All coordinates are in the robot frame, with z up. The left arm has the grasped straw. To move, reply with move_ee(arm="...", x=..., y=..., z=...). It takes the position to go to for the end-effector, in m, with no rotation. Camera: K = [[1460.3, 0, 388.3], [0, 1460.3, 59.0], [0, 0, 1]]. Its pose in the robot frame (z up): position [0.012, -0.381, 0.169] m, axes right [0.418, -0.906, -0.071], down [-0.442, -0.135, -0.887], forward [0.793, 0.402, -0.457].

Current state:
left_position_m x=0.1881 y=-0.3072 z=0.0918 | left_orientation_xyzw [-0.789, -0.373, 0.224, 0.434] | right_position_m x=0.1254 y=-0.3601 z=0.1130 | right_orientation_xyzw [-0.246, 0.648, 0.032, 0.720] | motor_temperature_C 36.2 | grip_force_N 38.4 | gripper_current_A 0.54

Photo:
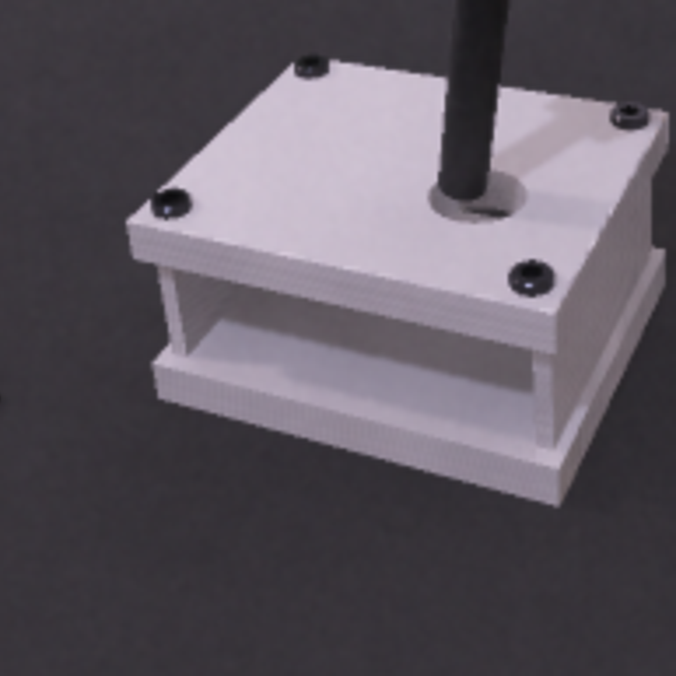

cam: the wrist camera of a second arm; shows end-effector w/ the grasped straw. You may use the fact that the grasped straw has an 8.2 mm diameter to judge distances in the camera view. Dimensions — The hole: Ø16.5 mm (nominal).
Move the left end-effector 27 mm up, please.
move_ee(arm="left", x=0.1881, y=-0.3072, z=0.1188)
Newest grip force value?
38.4 N
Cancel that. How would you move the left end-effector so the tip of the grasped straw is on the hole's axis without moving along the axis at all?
move_ee(arm="left", x=0.1893, y=-0.3092, z=0.0918)
